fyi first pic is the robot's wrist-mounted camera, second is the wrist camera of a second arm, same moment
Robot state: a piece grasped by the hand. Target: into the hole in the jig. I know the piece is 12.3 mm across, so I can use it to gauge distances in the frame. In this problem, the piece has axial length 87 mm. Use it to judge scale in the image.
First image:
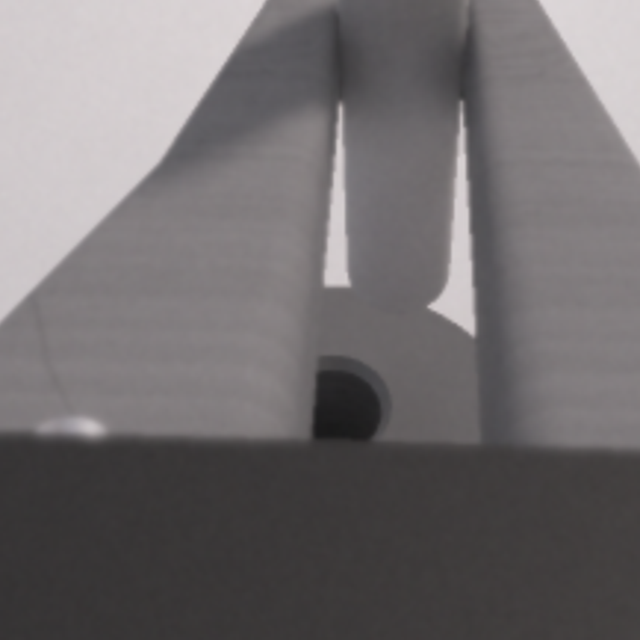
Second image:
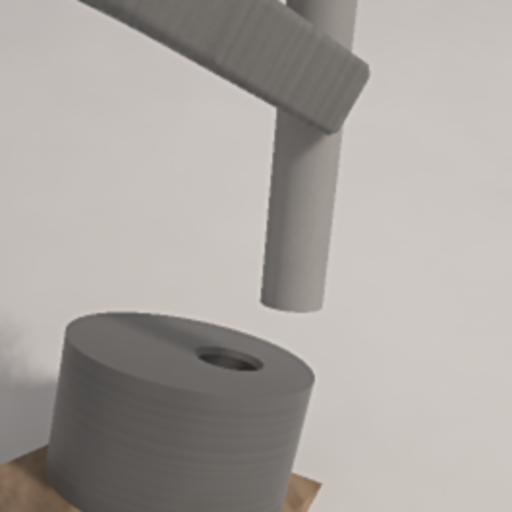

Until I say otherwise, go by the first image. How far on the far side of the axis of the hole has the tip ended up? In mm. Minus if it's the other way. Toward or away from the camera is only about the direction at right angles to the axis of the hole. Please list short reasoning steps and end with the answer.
The first image: tip at (398, 268), hole at (329, 407)
The second image: tip at (291, 304), hole at (228, 358)
Let g be the gap along the axis, d the offset away from the first image's camera, and s the offset to the right in the first image
s ≈ 9.6 mm
In the first image it looks 15.3 mm out along the axis: 0.56 g + 0.83 d - 0.04 s = 15.3
In the second image it looks 13.1 mm out along the axis: 0.96 g + 0.05 d - 0.27 s = 13.1
Solving: g = 15.9 mm, d = 8.2 mm
Final answer: 8.2
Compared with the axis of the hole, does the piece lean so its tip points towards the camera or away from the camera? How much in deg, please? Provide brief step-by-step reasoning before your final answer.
If it were straight, the piece would be seen about 39° from end-on
It's seen about 31° from end-on
Its rear end leans 39 - 31 = 8° towards the camera, so its tip points away from the camera
Final answer: away, 8°
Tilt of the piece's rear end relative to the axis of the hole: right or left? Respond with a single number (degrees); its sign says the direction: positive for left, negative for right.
-1
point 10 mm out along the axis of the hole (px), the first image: (324, 359)
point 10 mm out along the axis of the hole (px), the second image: (238, 313)
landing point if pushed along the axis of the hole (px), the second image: (273, 379)
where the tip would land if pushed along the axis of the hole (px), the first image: (401, 346)
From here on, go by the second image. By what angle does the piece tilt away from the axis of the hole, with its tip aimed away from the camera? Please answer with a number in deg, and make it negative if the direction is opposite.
3
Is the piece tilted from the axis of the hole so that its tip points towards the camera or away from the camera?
away
